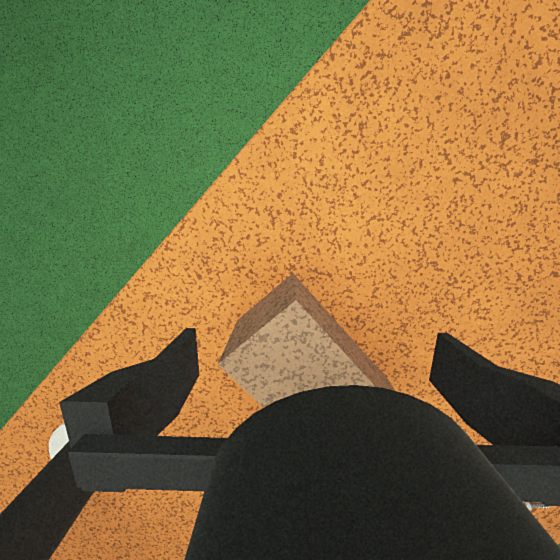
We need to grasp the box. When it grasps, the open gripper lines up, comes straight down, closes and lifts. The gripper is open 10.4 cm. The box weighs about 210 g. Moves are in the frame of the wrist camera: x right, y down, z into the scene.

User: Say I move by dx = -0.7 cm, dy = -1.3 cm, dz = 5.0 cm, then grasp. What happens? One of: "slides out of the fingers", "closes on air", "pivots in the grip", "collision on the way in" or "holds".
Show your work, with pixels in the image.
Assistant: Open fingertips: (212, 310) and (374, 312)
Their height above the table: 8.1 cm
Way in: clear.
Between the pads: nothing. They close 0.4 cm short of it.
Answer: closes on air
